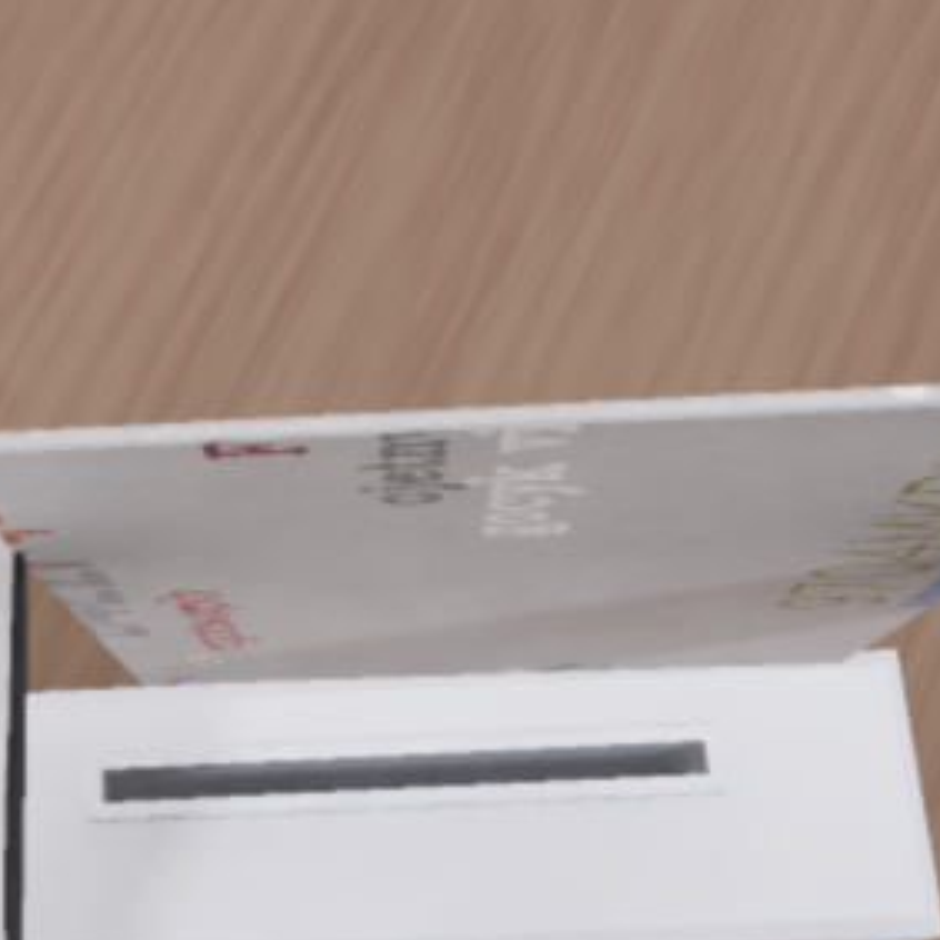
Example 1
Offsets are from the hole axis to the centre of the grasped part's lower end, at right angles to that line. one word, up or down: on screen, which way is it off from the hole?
up
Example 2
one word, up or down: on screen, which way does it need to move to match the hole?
down
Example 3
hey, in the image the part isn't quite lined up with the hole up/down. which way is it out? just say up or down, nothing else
up
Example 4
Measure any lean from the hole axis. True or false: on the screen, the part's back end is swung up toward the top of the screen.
False
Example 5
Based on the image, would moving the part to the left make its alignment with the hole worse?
No
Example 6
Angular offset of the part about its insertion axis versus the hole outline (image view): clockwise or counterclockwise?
clockwise
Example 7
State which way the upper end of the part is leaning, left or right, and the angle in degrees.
Left, 5 degrees
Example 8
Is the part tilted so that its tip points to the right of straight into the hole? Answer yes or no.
yes
